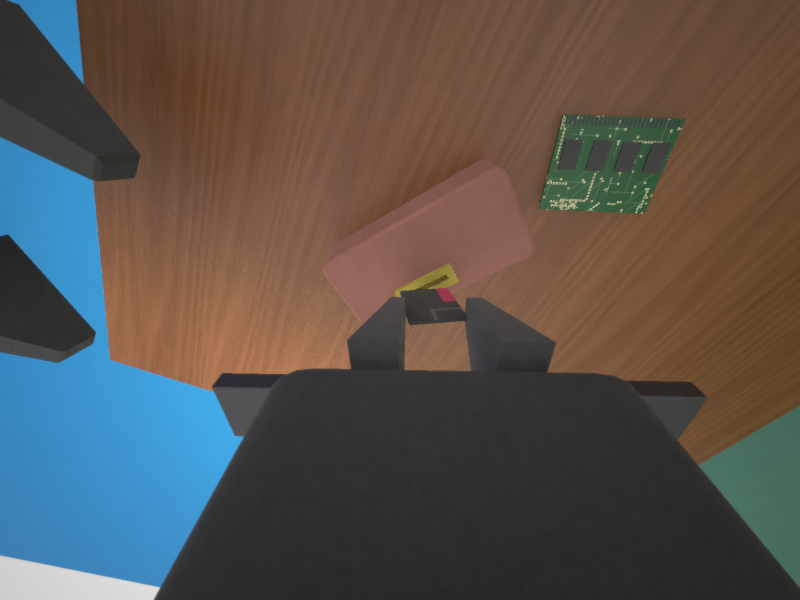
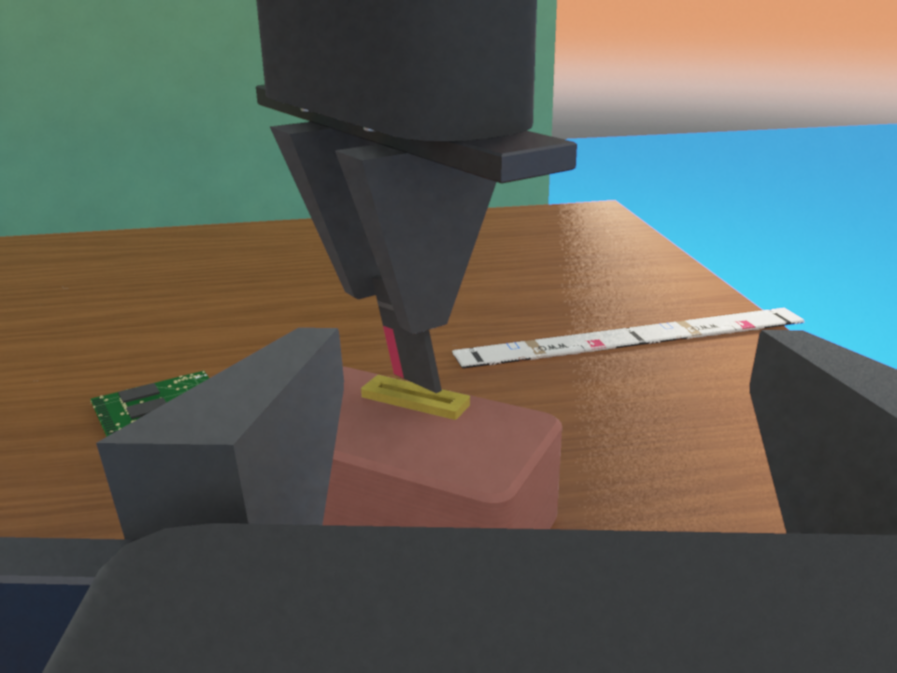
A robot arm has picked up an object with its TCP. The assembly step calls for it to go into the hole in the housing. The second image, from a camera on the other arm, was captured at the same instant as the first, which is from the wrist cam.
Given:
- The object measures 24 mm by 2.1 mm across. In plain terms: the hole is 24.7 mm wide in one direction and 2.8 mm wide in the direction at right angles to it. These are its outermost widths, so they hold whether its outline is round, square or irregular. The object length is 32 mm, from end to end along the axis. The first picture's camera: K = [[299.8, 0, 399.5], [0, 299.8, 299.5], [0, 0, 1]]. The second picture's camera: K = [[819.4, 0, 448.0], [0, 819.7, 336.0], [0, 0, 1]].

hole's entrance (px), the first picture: (426, 287)
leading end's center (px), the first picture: (423, 291)
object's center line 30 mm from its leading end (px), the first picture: (437, 318)
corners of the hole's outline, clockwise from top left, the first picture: (403, 295), (446, 274), (449, 279), (406, 299)
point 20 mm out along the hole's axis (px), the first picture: (427, 307)
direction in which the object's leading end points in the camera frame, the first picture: [-0.12, -0.41, 0.91]
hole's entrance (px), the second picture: (414, 392)
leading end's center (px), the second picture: (417, 382)
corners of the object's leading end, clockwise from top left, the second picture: (394, 374), (399, 372), (442, 391), (436, 394)
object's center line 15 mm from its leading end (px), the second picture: (406, 336)
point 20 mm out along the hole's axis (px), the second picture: (413, 331)
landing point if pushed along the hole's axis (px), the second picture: (417, 393)
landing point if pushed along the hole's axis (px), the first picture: (423, 287)

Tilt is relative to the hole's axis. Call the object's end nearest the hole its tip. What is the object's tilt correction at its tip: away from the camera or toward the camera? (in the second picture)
The tip needs 5° away from the camera.

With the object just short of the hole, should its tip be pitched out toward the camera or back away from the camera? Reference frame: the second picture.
Back away from the camera

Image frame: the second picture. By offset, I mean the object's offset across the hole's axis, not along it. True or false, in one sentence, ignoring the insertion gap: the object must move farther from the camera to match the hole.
True, it must move farther from the camera.

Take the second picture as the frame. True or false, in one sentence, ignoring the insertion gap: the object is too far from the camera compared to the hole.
False, it is not too far from the camera.

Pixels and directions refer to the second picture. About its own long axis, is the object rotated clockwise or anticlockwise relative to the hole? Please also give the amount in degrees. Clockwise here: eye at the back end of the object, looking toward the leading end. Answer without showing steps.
clockwise, 29 deg

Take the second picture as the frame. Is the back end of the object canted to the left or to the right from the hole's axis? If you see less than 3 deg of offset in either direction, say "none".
left

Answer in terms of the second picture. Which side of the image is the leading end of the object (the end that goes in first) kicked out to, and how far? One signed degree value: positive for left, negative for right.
-10°
